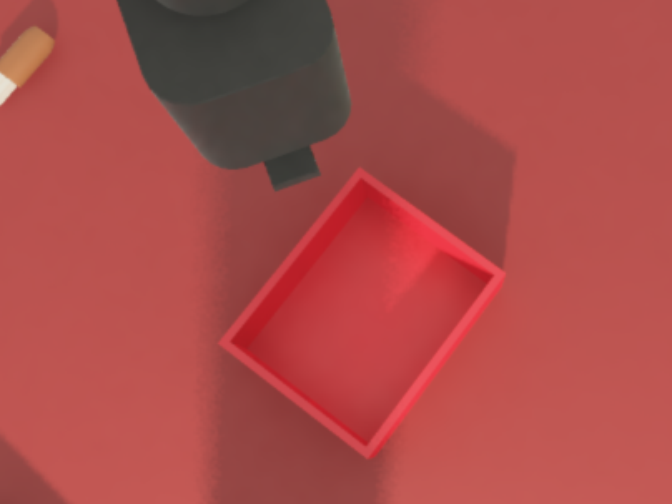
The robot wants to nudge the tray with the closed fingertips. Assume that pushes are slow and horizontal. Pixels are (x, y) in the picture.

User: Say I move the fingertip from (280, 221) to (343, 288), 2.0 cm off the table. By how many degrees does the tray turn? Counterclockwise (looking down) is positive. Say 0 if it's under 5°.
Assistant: 0
